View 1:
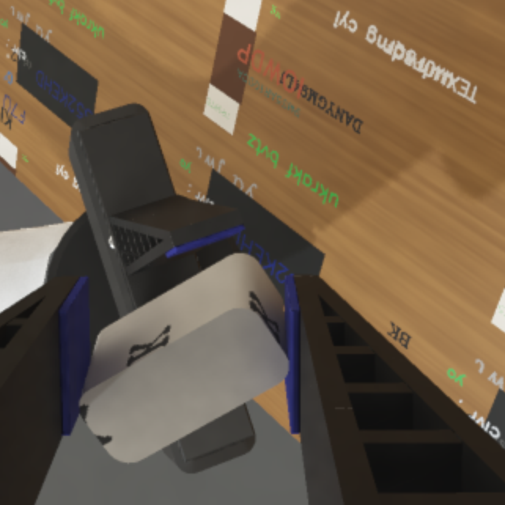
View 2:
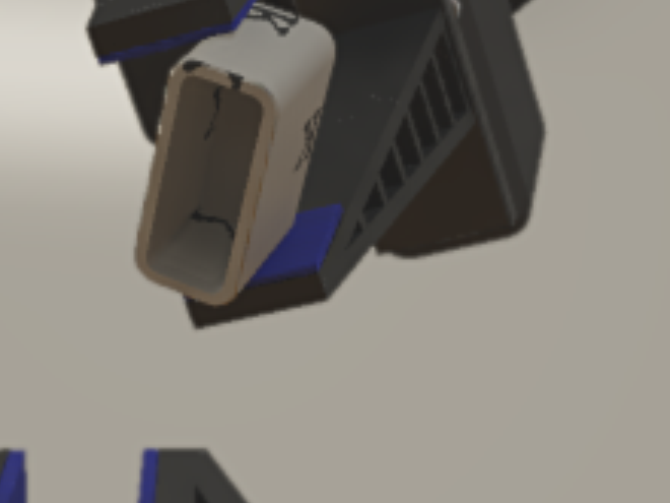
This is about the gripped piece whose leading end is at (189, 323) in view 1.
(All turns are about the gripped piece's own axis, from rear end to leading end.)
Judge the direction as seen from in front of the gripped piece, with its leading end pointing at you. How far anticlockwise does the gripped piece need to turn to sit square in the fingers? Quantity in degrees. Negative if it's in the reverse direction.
32

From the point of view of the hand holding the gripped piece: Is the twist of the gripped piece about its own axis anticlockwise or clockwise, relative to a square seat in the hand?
anticlockwise

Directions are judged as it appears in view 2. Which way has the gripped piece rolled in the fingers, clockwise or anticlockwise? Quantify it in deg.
clockwise, 32°

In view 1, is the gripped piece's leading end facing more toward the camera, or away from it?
away

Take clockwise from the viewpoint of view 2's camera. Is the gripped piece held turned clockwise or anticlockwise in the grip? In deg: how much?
clockwise, 32°
